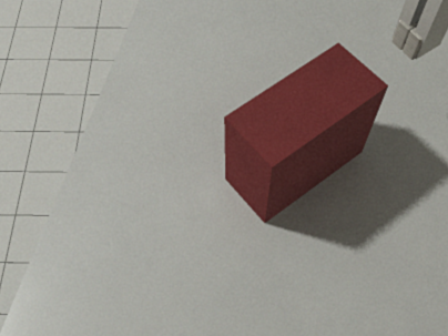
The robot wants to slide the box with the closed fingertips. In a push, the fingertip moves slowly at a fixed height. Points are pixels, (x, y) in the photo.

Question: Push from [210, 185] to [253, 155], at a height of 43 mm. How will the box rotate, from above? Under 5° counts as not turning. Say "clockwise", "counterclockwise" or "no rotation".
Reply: no rotation
